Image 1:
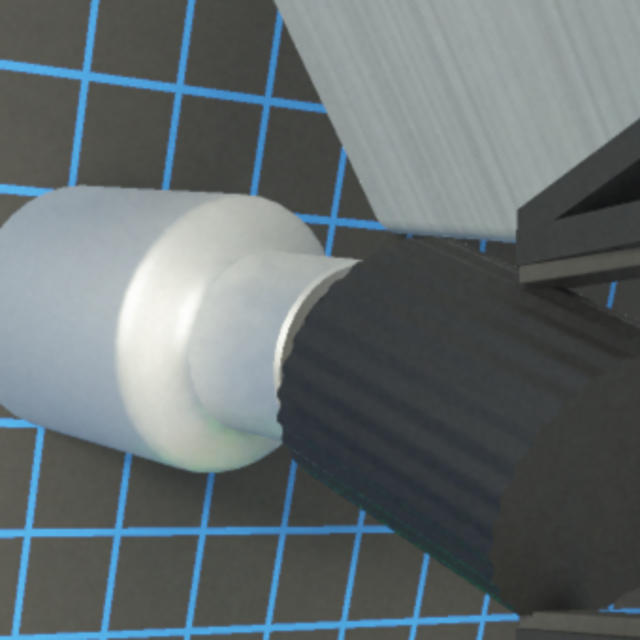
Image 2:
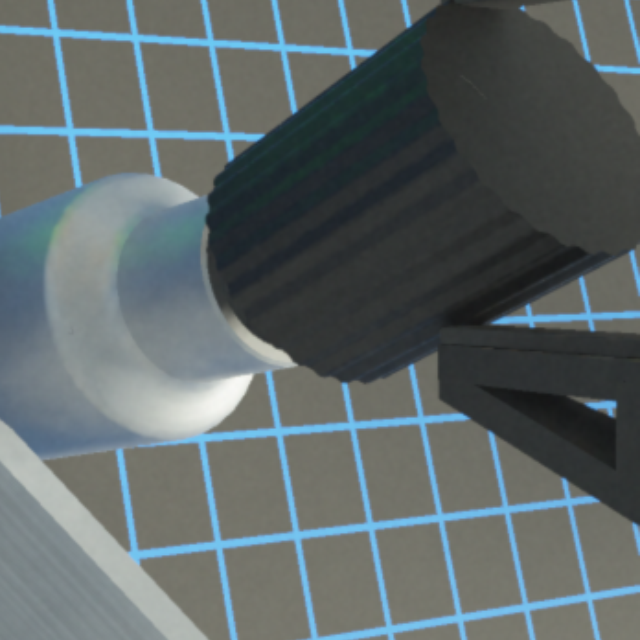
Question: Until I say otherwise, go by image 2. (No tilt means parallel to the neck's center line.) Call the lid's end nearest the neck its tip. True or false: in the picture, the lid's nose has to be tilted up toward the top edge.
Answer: True
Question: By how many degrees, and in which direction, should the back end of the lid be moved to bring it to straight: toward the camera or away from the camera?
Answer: 3.1°, toward the camera
